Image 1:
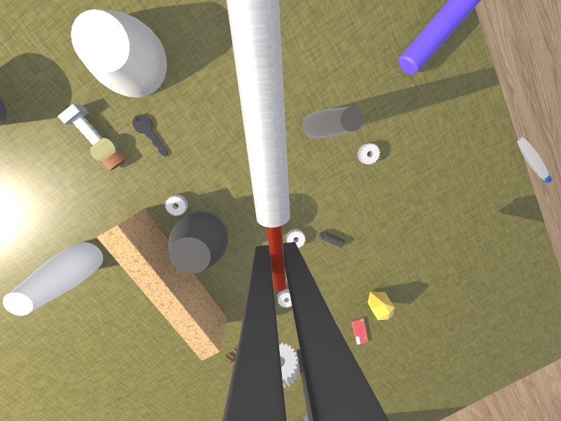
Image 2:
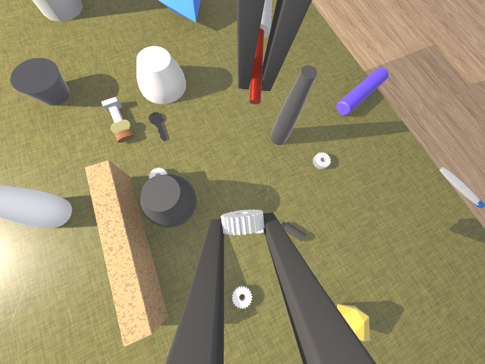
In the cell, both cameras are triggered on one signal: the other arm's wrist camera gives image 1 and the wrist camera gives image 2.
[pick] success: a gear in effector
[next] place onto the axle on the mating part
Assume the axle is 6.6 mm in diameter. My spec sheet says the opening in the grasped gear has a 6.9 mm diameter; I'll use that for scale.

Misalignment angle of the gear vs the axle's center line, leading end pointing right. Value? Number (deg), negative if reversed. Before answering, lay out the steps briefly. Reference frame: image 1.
Leading end at (279, 361)
10 mm back along its center line: (283, 368)
If it were straight, that would be at (280, 369)
The difference has a component of 2.5 px right
At about 1.54 px/mm, that's 2.5 / 1.54 = 1.6 mm
Its rear end leans asin(1.6 / 10) = 9° that way, so its leading end points left
Answer: -9
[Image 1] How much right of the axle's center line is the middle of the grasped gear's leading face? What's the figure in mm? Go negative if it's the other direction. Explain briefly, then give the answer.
Leading end at (279, 361), axle at (279, 286)
Gap along the axis ≈ 64.0 mm
Pushed straight on, it lands at (271, 293)
Its miss has a component of 9.3 px left
Scale that way ≈ 2.0 px/mm
Offset = 9.3 / 2.0 = 4.6 mm
Answer: -4.6
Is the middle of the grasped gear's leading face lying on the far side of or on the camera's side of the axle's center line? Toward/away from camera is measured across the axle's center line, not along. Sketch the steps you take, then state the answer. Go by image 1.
Image 1: leading end at (279, 361), axle at (279, 286)
Image 2: leading end at (241, 213), axle at (255, 102)
Let g be the gap along the axis, d the offset away from image 1's camera, and s the offset to the right in image 1
s ≈ -4.7 mm
In image 1 it looks 45.2 mm out along the axis: 0.66 g - 0.75 d - 0.02 s = 45.2
In image 2 it looks 57.6 mm out along the axis: 0.93 g + 0.37 d + 0.04 s = 57.6
Solving: g = 63.7 mm, d = -4.0 mm
Answer: camera's side
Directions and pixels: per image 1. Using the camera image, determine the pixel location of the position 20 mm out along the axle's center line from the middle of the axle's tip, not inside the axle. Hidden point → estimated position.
(282, 310)
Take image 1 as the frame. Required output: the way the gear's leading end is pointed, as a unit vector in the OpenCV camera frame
[-0.22, -0.79, -0.57]
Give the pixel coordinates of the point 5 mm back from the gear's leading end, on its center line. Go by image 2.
(242, 222)
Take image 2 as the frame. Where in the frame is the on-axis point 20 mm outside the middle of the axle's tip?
(253, 136)
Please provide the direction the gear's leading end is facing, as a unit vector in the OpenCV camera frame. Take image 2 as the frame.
[-0.11, -0.99, -0.02]
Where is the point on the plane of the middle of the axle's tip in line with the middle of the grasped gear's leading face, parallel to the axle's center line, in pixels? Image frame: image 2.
(247, 98)
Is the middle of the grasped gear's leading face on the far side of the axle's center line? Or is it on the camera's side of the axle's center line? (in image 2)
camera's side
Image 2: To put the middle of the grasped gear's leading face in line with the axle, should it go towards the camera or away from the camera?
away
